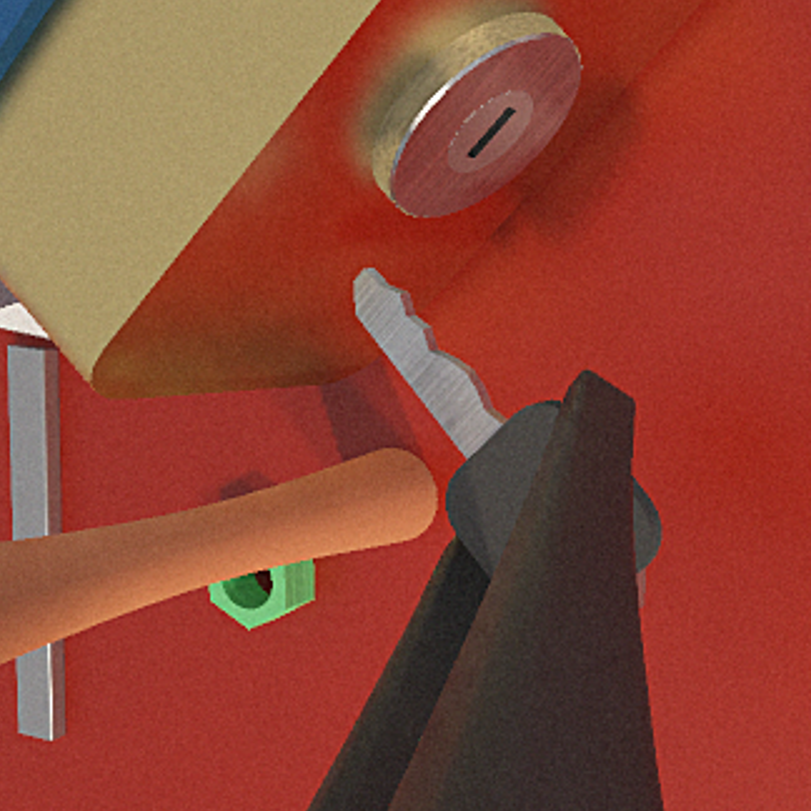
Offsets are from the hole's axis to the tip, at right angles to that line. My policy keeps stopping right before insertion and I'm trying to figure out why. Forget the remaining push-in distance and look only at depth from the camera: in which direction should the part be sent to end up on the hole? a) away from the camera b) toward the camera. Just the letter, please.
a
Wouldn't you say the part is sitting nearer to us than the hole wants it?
Yes
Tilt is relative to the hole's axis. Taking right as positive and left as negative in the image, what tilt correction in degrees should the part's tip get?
-3°
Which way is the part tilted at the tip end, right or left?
Right
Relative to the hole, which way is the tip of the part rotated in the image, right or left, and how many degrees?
Right, 3 degrees
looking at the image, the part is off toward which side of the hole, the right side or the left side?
the left side
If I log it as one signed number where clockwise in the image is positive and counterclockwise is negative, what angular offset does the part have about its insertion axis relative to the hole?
-9°
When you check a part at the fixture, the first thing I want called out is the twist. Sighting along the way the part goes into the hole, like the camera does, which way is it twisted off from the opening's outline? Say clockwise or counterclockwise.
counterclockwise
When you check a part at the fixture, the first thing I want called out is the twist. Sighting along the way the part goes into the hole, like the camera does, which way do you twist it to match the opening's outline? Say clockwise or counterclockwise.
clockwise
